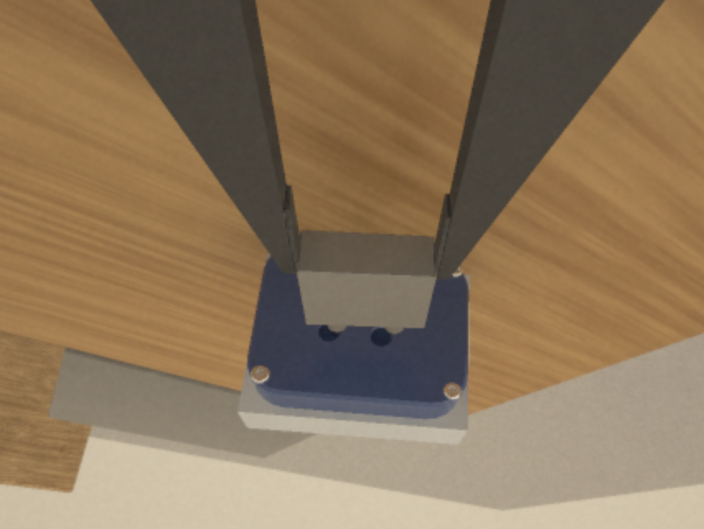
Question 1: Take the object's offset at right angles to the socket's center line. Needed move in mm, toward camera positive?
-4 mm

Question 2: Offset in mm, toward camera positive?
4 mm

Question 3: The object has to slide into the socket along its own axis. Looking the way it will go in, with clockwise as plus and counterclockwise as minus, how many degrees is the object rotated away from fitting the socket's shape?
-3.6°

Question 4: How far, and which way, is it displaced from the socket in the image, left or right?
3 mm right
